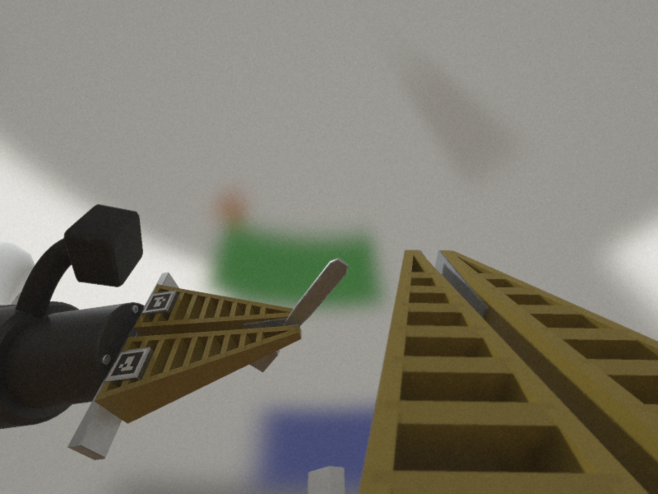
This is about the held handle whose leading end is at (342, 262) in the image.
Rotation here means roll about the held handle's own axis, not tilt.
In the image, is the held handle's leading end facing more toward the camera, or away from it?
Toward
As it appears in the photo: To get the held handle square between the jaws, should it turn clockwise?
No
